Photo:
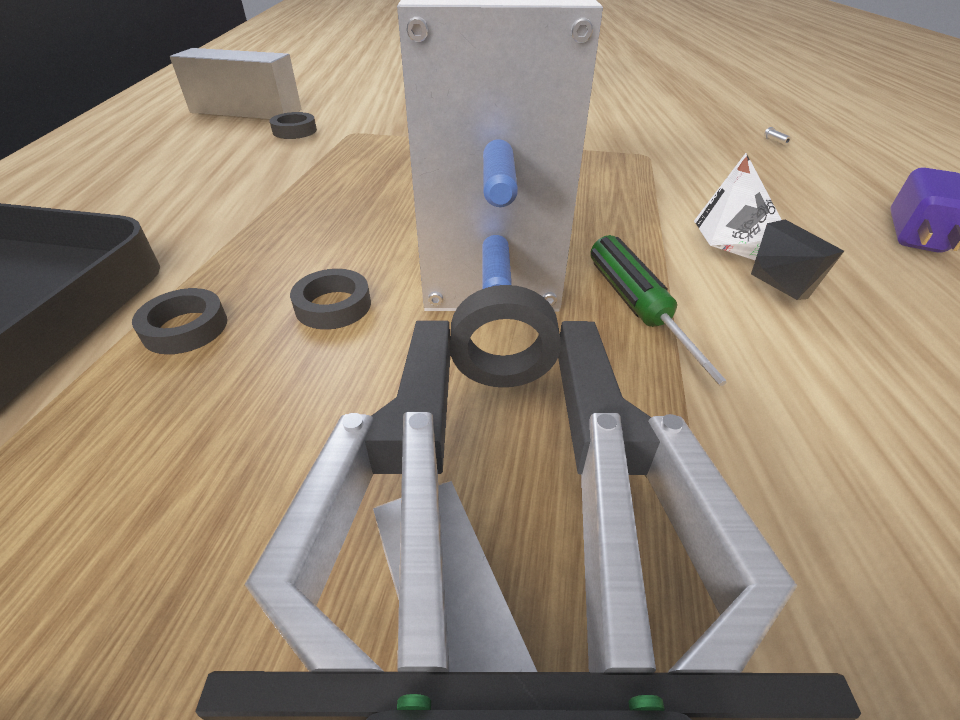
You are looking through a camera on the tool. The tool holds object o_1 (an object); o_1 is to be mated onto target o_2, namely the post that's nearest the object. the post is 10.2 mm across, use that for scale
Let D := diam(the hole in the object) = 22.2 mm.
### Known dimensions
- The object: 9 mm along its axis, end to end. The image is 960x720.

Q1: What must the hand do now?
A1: It's lined up and straight, so push it straight on.
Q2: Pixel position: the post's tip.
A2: (497,292)
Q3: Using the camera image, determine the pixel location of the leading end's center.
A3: (504,328)
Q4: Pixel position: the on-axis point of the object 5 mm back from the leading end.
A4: (504,339)
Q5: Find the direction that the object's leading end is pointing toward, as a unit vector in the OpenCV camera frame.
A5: [0.00, -0.68, 0.73]
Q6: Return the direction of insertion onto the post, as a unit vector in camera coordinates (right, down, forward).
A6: [0.00, -0.68, 0.74]
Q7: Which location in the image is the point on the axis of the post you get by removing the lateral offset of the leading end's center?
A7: (499,332)
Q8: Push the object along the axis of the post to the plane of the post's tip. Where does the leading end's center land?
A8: (501,288)
